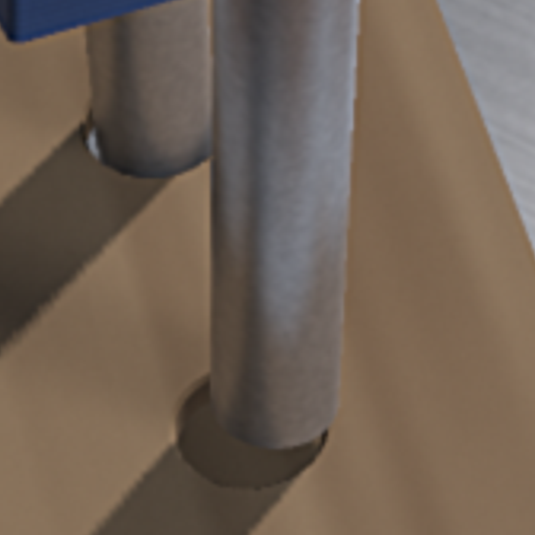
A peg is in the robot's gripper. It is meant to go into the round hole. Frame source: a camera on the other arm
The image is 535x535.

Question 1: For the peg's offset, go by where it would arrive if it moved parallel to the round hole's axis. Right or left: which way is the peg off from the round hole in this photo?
It's off to the right.
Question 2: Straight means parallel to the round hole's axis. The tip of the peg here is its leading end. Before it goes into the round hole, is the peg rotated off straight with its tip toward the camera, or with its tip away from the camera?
It's rotated with its tip toward the camera.
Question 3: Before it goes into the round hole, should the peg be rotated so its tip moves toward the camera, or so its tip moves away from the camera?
It should be rotated so its tip moves away from the camera.
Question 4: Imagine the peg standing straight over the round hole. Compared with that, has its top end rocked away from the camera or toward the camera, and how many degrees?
Away from the camera, 2 degrees.
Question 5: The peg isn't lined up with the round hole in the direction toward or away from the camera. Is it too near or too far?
Too far
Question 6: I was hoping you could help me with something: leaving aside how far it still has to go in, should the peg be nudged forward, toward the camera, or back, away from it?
forward
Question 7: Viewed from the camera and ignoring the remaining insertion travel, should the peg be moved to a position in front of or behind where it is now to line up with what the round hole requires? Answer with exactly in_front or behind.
in_front
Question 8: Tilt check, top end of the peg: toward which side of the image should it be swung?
Left
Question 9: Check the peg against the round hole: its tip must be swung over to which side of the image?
Right
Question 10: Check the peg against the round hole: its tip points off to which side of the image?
Left
